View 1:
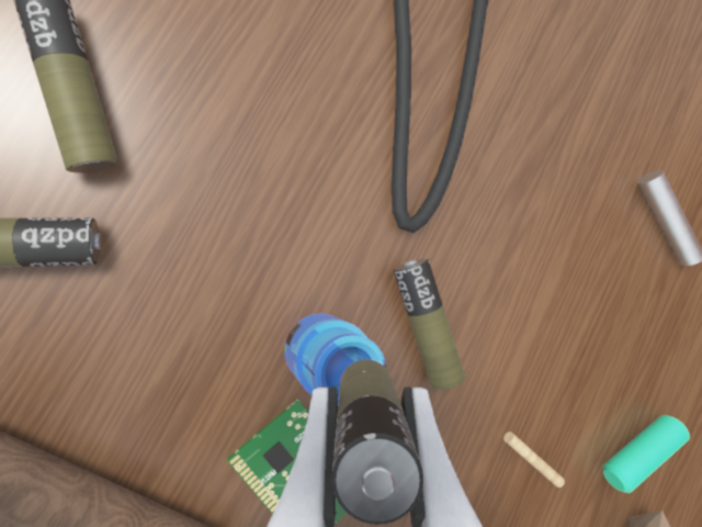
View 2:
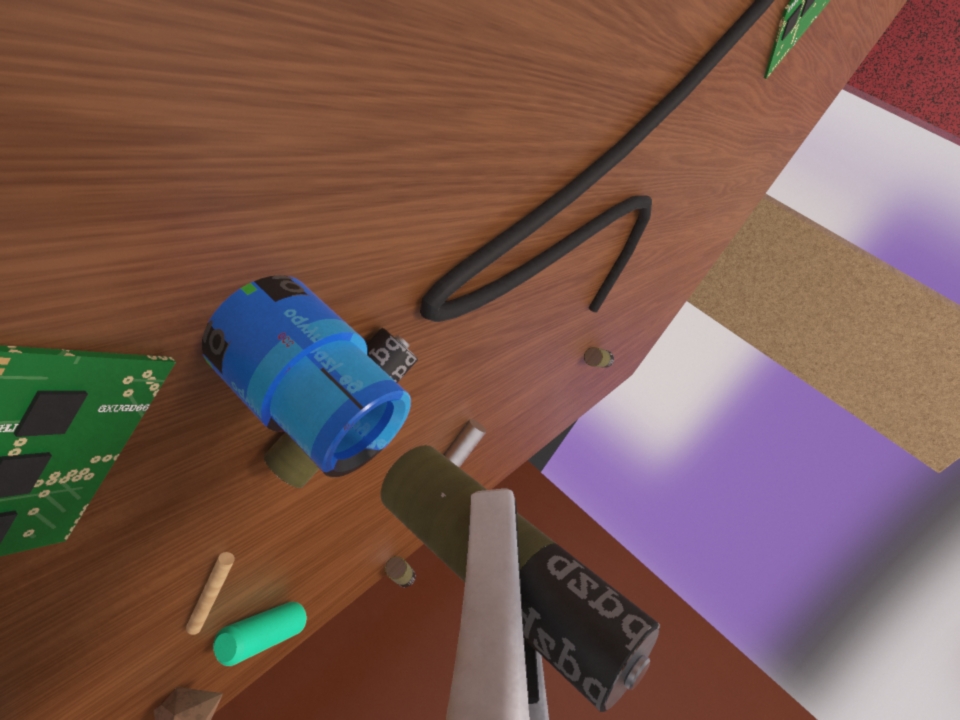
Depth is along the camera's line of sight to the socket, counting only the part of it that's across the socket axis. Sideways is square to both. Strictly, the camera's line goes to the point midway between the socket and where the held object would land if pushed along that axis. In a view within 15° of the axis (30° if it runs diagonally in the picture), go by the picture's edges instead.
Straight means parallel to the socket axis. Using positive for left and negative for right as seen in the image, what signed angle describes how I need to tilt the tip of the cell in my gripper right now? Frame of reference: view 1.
19°
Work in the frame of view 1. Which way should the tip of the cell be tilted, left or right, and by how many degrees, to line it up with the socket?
Left, 19 degrees
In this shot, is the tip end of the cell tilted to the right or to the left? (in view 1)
It's tilted to the right.
